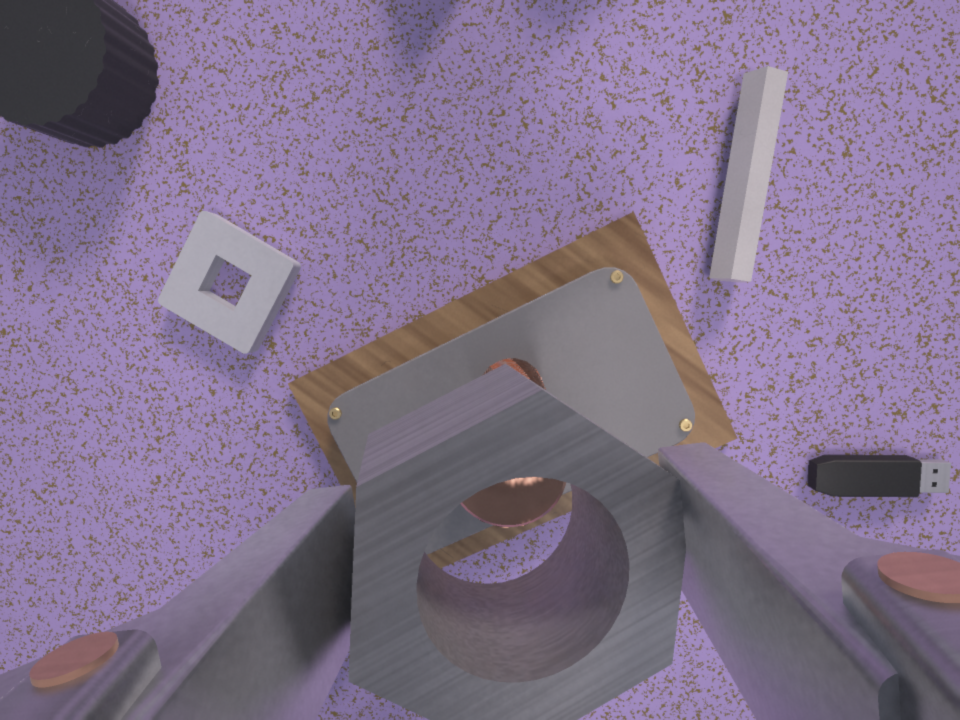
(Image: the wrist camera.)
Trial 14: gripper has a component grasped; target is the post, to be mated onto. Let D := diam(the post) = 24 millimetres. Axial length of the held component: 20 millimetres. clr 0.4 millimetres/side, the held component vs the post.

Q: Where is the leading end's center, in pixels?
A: (494, 507)
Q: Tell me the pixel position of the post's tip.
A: (507, 470)
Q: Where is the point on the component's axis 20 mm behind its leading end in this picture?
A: (525, 580)
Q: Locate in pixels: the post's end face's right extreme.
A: (564, 475)
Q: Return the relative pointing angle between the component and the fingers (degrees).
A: 13°
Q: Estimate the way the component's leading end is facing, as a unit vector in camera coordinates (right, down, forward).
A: [-0.16, -0.13, 0.98]
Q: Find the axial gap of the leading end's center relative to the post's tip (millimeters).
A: 20 mm
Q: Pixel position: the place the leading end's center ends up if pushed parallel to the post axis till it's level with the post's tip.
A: (498, 466)
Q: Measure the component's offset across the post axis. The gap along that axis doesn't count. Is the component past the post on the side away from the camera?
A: No
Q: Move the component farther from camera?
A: Yes
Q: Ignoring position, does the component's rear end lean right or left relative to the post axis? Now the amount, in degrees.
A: right, 13°
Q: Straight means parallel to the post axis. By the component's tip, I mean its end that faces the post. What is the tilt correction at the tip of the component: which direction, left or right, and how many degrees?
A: Right, 13°
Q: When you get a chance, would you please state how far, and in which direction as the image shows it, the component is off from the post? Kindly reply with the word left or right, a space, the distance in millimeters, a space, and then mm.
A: left 2 mm
